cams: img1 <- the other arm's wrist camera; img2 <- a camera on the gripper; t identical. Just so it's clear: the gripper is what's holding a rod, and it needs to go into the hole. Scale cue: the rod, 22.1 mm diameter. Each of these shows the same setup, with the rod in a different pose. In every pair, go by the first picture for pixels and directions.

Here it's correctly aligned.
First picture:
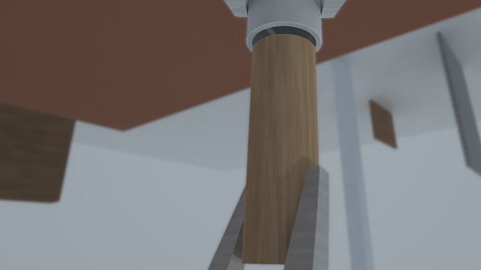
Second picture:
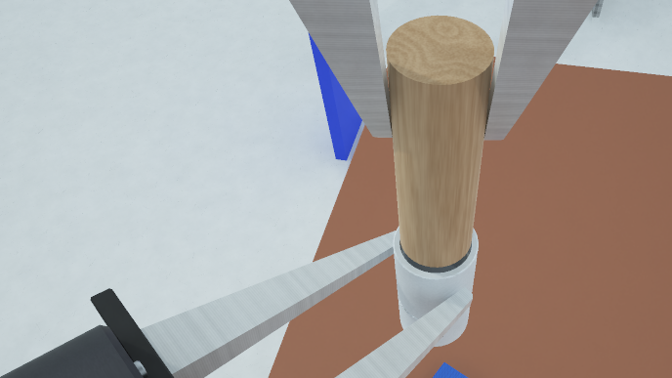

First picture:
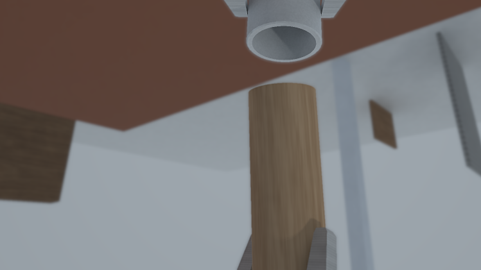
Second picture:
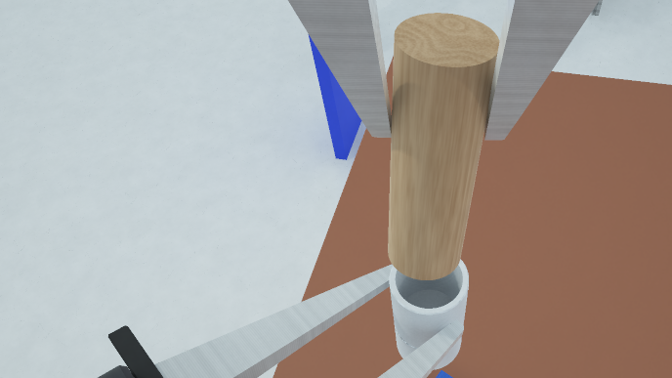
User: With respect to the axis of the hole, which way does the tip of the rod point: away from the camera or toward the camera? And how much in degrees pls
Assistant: toward, 9°
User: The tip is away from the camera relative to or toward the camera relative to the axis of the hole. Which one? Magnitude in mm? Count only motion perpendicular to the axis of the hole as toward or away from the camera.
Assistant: toward, 2 mm

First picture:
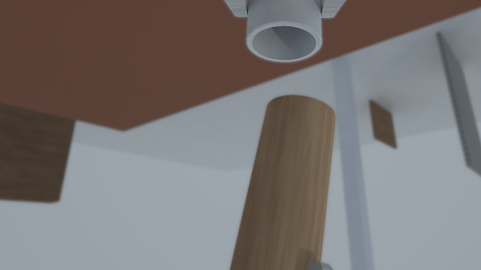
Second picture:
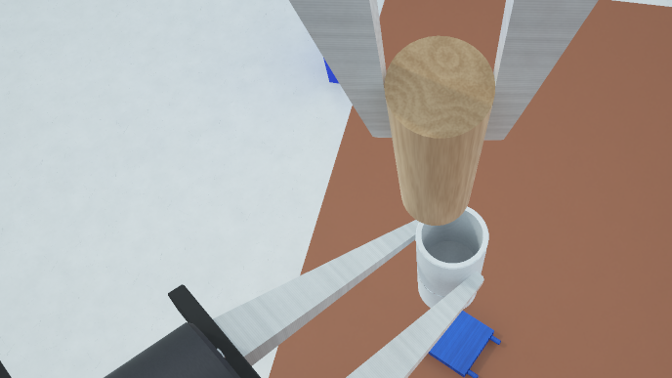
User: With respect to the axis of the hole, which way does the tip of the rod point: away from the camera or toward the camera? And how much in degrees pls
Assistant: away, 9°
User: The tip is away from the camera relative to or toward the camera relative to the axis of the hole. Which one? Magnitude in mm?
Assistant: toward, 3 mm
